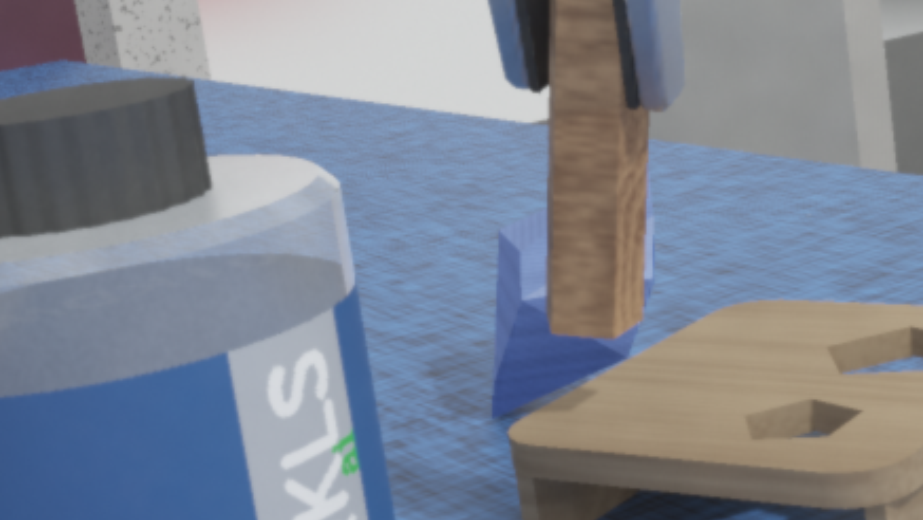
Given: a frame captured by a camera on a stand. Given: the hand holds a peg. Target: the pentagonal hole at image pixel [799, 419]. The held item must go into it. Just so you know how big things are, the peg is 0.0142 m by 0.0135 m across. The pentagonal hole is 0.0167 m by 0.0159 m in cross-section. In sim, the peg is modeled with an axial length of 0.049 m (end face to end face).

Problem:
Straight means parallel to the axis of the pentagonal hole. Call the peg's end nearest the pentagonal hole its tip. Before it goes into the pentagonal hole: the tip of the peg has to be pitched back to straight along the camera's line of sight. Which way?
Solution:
Toward the lens

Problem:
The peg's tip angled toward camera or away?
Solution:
away

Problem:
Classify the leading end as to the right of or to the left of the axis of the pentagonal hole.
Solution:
left

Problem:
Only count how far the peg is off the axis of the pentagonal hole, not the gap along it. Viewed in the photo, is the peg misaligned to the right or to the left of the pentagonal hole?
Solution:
Left

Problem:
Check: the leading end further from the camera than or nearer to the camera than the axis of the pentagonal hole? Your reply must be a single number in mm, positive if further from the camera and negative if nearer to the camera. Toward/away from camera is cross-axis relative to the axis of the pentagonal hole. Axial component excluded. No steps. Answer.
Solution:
17.5

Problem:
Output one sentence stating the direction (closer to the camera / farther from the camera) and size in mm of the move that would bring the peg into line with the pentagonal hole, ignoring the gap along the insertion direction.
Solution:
Move it 17.5 mm closer to the camera.

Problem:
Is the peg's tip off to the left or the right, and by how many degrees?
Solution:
The left, 8.8°

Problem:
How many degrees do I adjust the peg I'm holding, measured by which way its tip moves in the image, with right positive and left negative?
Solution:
8.8°

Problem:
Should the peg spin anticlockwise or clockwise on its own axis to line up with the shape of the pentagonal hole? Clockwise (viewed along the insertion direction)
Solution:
clockwise

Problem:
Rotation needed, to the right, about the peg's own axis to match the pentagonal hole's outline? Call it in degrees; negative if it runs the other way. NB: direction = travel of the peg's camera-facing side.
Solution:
-5.1

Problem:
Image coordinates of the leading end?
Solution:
(591, 321)

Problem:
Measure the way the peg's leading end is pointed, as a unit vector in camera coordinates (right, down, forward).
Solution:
[-0.04, 0.95, 0.30]

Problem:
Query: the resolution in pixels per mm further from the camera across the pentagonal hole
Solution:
2.4

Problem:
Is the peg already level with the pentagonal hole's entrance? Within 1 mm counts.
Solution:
no

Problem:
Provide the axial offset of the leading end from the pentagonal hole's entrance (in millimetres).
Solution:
12.7 mm

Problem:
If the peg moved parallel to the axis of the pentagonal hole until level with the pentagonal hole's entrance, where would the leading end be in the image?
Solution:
(602, 406)
